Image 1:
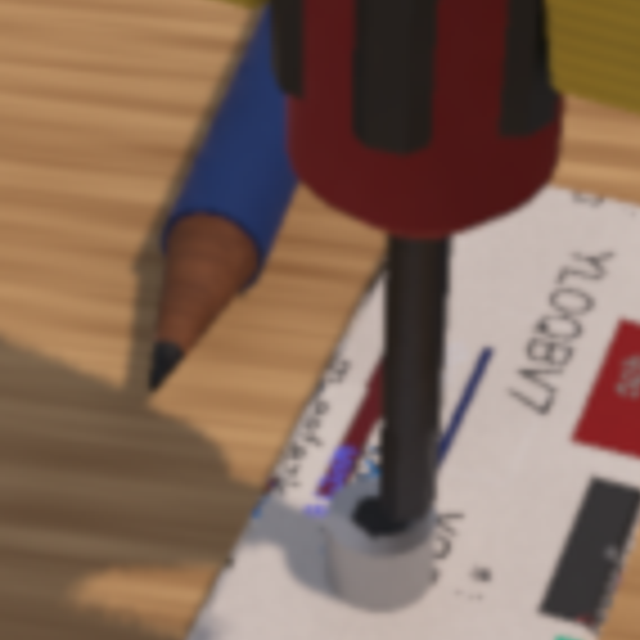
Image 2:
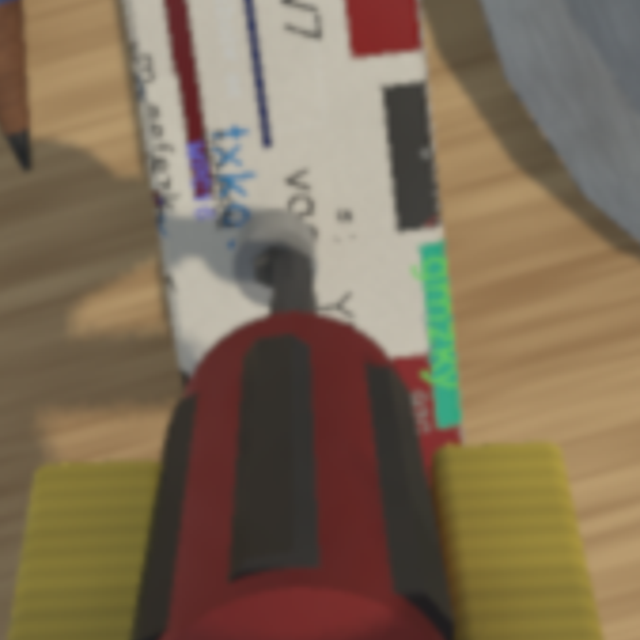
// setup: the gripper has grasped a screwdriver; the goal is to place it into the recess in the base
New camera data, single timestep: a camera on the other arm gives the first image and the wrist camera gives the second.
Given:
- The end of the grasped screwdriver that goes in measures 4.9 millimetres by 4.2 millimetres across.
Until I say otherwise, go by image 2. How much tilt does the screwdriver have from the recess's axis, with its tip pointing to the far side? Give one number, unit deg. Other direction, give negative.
0
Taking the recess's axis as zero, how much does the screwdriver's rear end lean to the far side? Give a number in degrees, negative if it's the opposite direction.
0
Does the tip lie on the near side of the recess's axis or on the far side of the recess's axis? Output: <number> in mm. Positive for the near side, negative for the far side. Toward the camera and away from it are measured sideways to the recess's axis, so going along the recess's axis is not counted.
+1
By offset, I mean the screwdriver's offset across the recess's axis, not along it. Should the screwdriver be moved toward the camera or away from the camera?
away from the camera
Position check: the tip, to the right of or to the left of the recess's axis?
Right
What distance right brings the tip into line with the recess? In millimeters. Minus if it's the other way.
-2
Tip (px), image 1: (406, 504)
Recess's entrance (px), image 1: (381, 515)
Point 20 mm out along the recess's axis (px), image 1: (387, 330)
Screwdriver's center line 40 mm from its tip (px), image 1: (425, 92)
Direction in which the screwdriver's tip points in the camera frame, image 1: [0.00, 0.62, 0.78]
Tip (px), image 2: (293, 267)
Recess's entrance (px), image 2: (275, 268)
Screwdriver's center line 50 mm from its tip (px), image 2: (297, 502)
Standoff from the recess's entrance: 2 mm
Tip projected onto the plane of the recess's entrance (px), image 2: (293, 262)
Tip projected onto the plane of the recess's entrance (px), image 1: (406, 518)
